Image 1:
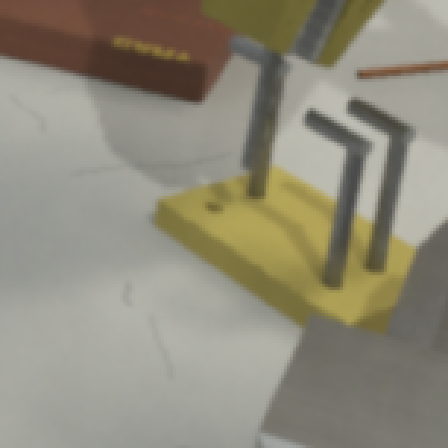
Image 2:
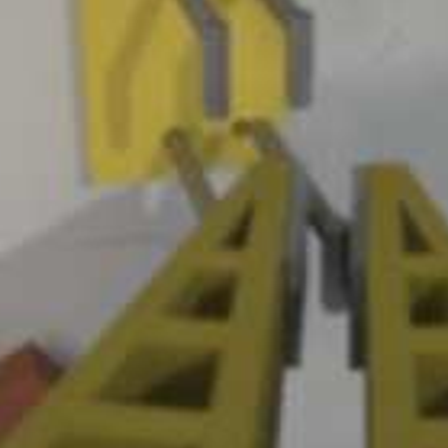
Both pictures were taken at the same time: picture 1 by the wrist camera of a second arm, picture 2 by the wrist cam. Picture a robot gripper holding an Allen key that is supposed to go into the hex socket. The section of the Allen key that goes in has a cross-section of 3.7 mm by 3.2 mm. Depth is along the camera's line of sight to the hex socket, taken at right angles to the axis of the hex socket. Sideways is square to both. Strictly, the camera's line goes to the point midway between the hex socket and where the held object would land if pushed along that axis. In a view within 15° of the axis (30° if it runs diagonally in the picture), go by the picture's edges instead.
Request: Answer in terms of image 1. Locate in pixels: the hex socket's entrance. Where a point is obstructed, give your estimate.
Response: (214, 207)
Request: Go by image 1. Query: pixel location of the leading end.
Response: (250, 168)
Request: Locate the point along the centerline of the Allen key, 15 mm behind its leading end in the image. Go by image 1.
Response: (265, 93)
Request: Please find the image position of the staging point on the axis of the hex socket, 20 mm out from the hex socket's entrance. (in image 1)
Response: (229, 109)
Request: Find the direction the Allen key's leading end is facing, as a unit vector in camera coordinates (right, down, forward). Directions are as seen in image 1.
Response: [-0.11, 0.93, 0.34]
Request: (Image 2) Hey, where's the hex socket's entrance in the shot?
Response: (241, 128)
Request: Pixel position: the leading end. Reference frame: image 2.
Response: (258, 126)
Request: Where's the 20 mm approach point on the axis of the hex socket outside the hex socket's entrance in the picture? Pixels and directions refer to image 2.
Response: (281, 194)
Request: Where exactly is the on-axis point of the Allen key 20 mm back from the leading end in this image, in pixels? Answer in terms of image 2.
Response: (304, 193)
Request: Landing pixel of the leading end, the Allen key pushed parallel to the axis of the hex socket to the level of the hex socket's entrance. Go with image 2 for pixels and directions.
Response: (237, 93)
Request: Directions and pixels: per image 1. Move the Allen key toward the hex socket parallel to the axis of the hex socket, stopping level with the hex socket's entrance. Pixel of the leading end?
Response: (241, 223)
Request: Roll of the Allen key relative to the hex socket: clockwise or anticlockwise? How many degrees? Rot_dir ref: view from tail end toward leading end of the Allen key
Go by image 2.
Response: Hard to tell from this view: probably between 19° clockwise and 16° anticlockwise. I'd look again from closer, or from another side.
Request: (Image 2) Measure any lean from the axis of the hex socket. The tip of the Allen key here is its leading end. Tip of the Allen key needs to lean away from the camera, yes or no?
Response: No
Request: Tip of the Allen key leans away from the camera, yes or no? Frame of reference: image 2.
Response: Yes
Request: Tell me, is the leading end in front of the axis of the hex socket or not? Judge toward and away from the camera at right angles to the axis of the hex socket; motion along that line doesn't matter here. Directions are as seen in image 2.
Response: Yes
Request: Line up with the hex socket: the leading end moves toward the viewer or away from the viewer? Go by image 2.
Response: Away
